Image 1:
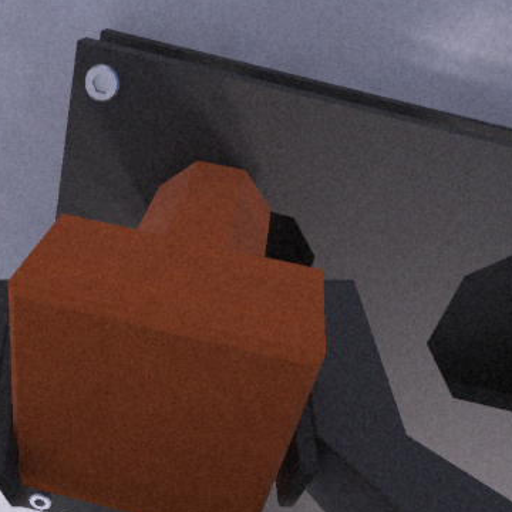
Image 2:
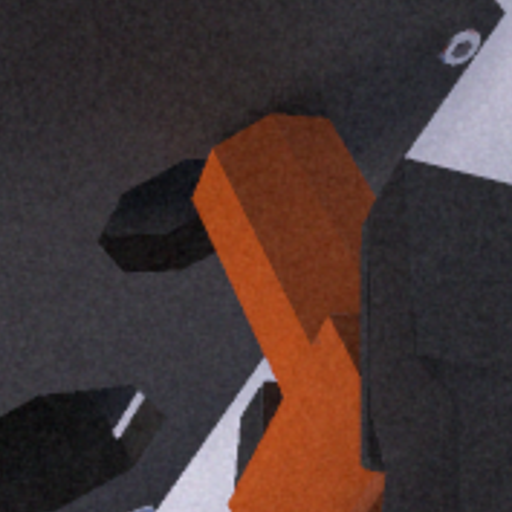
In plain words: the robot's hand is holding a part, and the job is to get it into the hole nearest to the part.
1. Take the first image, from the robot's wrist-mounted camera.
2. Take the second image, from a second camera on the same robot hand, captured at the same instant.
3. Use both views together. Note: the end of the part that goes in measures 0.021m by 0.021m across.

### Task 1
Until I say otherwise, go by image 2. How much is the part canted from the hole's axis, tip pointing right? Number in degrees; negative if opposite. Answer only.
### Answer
1

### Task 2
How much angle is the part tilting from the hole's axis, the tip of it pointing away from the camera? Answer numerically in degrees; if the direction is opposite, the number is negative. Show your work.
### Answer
If it were straight, the part would be seen about 55° from end-on
It's seen about 48° from end-on
Its rear end leans 55 - 48 = 7° towards the camera, so its tip points away from the camera
Answer: 7

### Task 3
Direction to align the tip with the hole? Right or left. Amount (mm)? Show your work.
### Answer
Tip at (270,172), hole at (184,217)
Gap along the axis ≈ 1.4 mm
Pushed straight in, it lands at (266,165)
Its miss has a component of 96.8 px right
Scale that way ≈ 7.31 px/mm
Offset = 96.8 / 7.31 = 13.2 mm
Answer: Left, 13.2 mm

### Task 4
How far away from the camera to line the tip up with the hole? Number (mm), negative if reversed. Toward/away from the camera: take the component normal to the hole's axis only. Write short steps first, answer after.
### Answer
Image 2: tip at (270,172), hole at (184,217)
Image 1: tip at (211,216), hole at (251,264)
Let g be the gap along the axis, d the offset away from image 2's camera, and s the offset to the right in image 2
s ≈ 13.2 mm
In image 2 it looks -0.5 mm out along the axis: 0.82 g + 0.57 d - 0.03 s = -0.5
In image 1 it looks -6.9 mm across the axis (right is positive): 0.93 d - 0.37 s = -6.9
Solving: g = 1.4 mm, d = -2.2 mm
Answer: 2.2

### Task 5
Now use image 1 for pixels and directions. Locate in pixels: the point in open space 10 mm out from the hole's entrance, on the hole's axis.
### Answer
(253,287)

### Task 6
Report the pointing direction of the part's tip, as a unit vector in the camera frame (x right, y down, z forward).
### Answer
[0.21, -0.59, 0.78]

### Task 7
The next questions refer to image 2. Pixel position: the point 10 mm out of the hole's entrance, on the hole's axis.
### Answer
(211,273)

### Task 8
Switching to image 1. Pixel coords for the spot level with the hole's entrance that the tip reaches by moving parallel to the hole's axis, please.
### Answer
(211,214)
